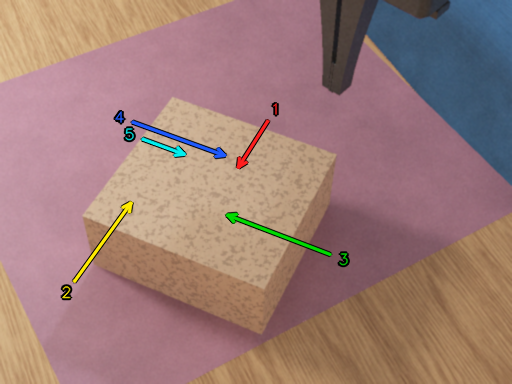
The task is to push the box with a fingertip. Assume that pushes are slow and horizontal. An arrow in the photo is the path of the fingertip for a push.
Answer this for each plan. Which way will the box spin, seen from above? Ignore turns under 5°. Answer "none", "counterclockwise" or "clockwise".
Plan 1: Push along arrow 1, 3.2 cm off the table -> none
